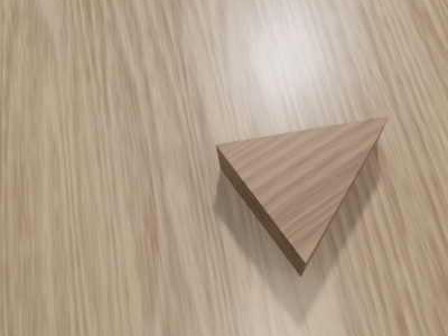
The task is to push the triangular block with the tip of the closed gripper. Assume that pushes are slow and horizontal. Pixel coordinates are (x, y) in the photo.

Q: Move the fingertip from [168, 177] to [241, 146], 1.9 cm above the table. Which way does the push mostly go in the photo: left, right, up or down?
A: right

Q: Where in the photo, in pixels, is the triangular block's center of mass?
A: [302, 182]

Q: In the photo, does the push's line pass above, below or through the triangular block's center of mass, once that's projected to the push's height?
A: Above it

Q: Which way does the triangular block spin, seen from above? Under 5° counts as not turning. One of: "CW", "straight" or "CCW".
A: CW
